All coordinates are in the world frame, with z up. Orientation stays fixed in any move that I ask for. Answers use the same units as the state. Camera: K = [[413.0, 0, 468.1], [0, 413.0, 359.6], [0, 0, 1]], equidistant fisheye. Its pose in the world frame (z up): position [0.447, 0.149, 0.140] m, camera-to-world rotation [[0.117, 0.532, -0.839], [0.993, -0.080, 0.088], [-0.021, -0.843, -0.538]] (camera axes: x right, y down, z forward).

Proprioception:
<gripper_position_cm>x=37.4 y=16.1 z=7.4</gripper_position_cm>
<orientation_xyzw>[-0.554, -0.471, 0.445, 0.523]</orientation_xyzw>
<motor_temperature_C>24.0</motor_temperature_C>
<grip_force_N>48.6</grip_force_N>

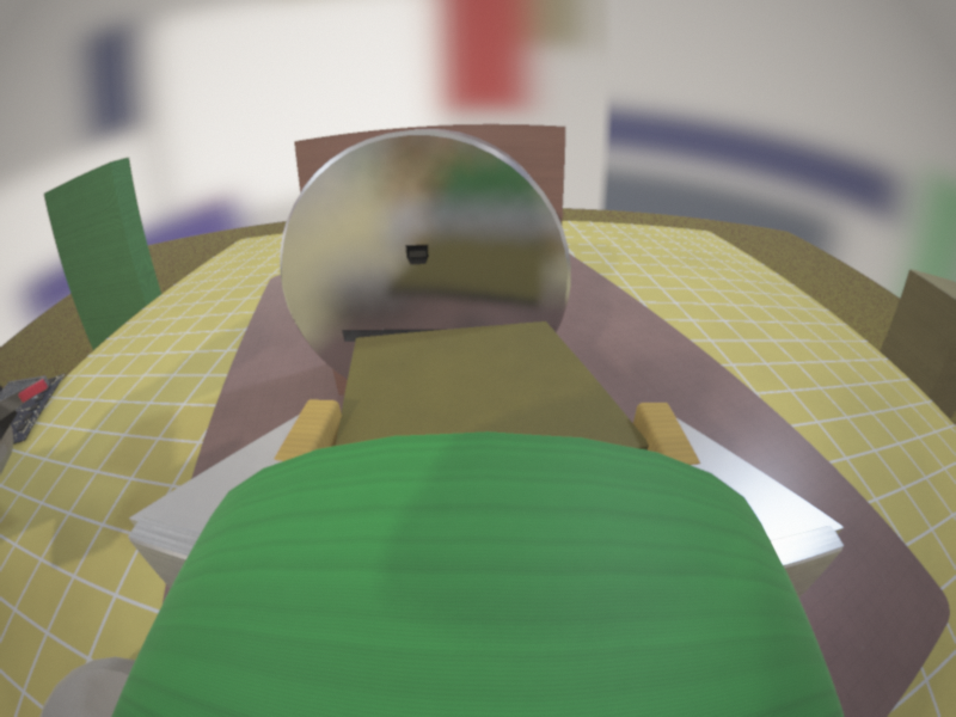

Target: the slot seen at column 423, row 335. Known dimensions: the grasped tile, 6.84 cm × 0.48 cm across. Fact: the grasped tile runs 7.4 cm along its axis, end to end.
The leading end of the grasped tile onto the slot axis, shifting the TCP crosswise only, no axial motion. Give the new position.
x=37.2 y=14.7 z=6.4

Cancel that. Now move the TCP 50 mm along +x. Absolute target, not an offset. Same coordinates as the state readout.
x=42.4 y=16.1 z=7.4
